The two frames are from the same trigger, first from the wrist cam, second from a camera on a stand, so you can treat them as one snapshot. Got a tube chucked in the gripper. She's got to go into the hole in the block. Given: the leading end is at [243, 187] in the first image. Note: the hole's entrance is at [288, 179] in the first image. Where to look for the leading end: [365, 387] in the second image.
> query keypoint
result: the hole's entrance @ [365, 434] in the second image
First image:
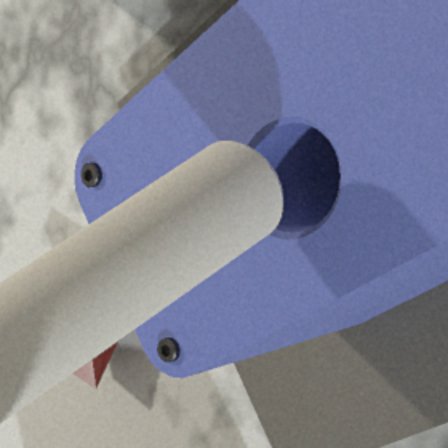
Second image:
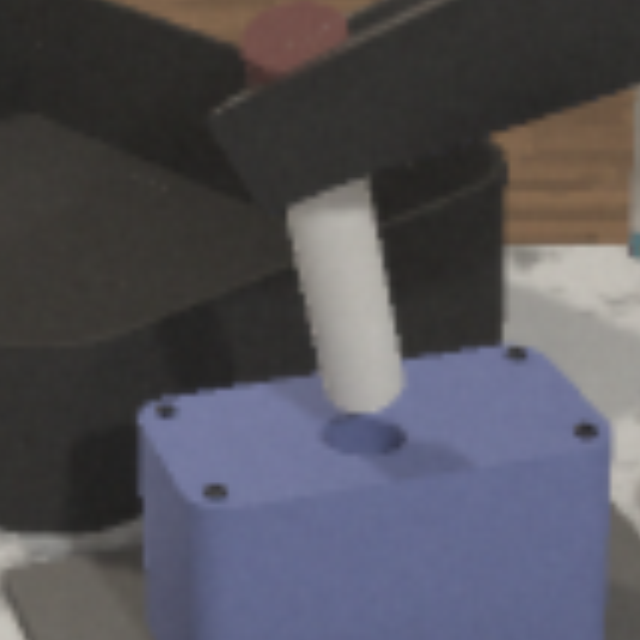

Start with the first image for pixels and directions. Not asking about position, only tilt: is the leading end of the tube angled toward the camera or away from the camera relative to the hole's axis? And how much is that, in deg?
8 degrees toward
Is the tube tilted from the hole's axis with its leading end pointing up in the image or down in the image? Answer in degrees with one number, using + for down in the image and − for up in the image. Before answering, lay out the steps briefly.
Leading end at [243, 187]
30 mm back along its center line: [81, 296]
If it were straight, that would be at [80, 217]
The difference has a component of 79.1 px down in the image
At about 8.12 px/mm, that's 79.1 / 8.12 = 9.7 mm
Its rear end leans asin(9.7 / 30) = 19° that way, so its leading end points up in the image
So: -19
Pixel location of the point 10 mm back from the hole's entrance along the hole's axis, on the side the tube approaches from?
[240, 188]
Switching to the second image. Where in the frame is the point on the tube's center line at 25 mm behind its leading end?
[345, 289]
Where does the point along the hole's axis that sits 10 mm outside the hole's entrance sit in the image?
[365, 385]
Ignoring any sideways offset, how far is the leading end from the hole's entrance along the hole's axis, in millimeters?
9.5 mm
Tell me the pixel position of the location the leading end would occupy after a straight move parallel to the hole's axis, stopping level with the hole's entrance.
[365, 433]
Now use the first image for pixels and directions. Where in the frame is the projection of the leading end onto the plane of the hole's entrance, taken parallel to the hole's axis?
[288, 178]
